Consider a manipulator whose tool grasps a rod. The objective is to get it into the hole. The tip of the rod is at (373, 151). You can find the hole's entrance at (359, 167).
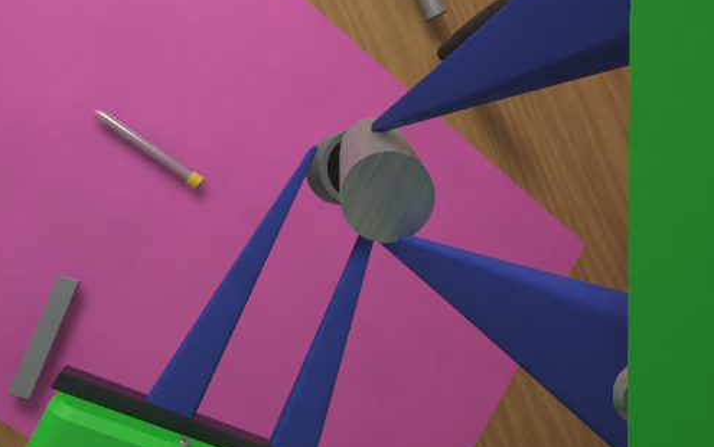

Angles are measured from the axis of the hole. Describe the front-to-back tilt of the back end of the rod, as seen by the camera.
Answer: Leaning toward the camera

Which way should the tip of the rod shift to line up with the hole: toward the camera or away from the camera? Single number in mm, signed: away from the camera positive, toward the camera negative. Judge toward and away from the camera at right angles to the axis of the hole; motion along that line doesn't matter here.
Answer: 0.7

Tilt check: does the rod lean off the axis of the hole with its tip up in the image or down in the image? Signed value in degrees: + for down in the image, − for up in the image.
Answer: -12.2

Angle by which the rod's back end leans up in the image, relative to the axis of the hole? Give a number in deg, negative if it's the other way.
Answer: -12.2
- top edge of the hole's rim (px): (355, 135)
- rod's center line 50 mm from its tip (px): (384, 187)
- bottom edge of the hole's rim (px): (363, 200)
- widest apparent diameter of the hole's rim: 65 px
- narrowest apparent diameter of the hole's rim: 63 px
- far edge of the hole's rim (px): (390, 163)
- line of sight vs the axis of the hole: 15.2°
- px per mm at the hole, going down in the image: 2.6
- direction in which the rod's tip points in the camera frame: [-0.01, -0.26, 0.97]
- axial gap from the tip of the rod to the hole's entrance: 24.0 mm
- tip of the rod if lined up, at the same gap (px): (377, 166)
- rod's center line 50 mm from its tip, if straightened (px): (428, 141)
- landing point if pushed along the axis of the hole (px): (355, 154)
